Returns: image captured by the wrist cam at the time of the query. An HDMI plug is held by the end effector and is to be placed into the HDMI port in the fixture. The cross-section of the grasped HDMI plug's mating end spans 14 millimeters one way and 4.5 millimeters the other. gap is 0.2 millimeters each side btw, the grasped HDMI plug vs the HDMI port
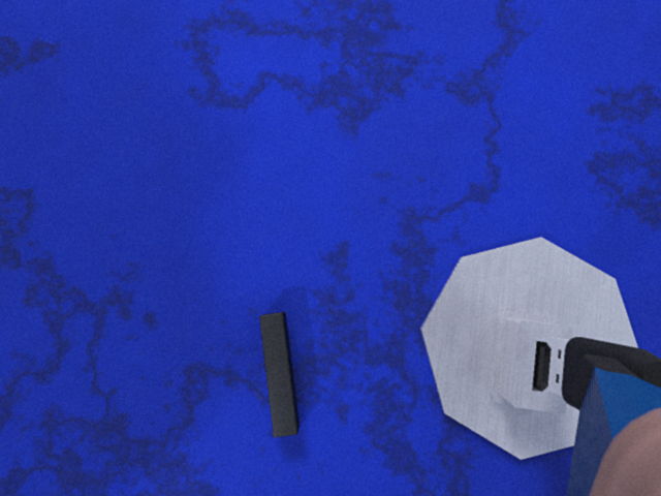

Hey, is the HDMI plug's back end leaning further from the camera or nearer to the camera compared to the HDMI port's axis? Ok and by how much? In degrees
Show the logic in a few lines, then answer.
Tip at (558, 364)
10 mm back along its center line: (581, 372)
If it were straight, that would be at (581, 372)
The difference has a component of 0.0 px nearer to the camera
At about 4.23 px/mm, that's 0.0 / 4.23 = 0.0 mm
Its back end leans asin(0.0 / 10) = 0° that way
Answer: 0°

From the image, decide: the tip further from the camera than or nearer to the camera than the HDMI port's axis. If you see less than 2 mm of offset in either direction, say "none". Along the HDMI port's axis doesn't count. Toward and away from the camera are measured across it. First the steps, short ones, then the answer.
Tip at (558, 364), HDMI port at (542, 366)
Gap along the axis ≈ 9.5 mm
Pushed straight in, it lands at (539, 358)
Its miss has a component of 5.1 px nearer to the camera
Scale that way ≈ 3.5 px/mm
Offset = 5.1 / 3.5 = 1.5 mm
Answer: none

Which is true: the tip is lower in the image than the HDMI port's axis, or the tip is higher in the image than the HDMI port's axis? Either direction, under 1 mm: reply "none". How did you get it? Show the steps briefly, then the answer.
Tip at (558, 364), HDMI port at (542, 366)
Gap along the axis ≈ 9.5 mm
Pushed straight in, it lands at (539, 358)
Its miss has a component of 7.1 px toward the top of the picture
Scale that way ≈ 3.44 px/mm
Offset = 7.1 / 3.44 = 2.1 mm
Answer: Higher
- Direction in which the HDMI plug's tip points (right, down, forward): [0.01, 0.10, 0.99]
